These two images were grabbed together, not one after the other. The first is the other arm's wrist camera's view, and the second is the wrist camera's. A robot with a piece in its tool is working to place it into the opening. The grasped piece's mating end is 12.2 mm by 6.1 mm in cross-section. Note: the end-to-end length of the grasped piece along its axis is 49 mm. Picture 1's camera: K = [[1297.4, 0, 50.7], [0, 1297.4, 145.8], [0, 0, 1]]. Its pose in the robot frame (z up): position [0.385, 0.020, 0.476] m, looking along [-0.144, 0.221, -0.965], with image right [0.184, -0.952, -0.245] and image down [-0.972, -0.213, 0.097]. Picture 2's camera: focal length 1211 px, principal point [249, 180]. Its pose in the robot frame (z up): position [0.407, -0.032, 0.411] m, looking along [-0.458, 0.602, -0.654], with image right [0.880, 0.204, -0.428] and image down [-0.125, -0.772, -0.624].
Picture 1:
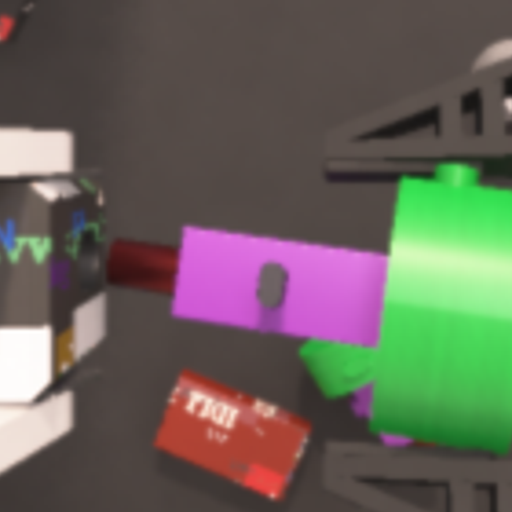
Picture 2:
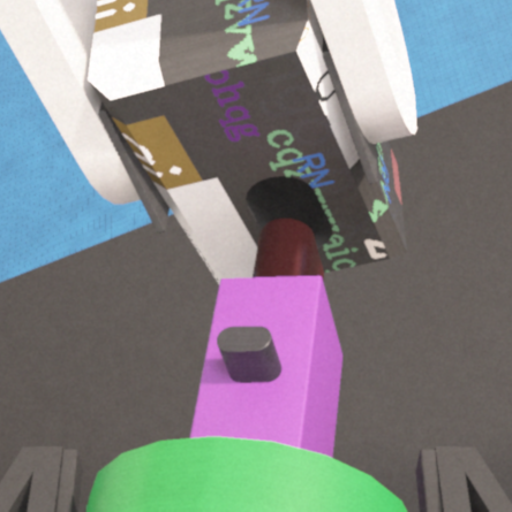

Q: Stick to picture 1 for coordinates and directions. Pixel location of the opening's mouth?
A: [88, 259]

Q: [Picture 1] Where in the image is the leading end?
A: [116, 262]

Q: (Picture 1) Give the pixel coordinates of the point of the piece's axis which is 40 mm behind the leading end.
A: [440, 311]

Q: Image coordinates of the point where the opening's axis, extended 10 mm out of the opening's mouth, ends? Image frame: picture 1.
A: [167, 261]

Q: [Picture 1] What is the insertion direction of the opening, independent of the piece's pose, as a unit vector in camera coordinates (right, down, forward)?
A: [-0.98, 0.00, 0.21]

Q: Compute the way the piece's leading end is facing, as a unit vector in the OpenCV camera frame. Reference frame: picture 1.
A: [-0.95, -0.12, 0.28]

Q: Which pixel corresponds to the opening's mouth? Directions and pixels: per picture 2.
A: [289, 215]

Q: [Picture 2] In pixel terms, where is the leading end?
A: [292, 252]

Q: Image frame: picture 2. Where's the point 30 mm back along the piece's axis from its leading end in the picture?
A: [258, 491]

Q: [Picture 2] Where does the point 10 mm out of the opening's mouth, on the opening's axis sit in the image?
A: [292, 287]

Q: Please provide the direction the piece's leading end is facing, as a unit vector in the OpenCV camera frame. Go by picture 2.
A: [0.14, -0.73, 0.67]

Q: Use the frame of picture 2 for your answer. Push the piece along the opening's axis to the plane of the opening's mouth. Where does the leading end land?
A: [292, 230]

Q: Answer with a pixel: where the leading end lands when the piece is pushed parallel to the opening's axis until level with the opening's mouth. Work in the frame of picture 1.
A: [92, 262]

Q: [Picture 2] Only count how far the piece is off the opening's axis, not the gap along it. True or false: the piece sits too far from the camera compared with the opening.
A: True

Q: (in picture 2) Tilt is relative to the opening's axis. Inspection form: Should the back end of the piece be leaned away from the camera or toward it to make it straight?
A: The back end should be leaned 2° away from the camera.

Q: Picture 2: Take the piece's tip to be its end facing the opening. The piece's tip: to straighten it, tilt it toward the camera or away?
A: Toward, by 2°.

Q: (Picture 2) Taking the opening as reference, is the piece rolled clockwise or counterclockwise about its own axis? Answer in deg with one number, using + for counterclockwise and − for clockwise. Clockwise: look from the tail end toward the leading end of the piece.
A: -7

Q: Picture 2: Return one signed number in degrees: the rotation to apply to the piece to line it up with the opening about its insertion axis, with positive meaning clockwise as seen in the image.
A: -7

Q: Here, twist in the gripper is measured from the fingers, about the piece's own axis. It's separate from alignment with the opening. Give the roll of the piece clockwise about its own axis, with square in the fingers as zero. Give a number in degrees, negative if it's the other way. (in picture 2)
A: -12
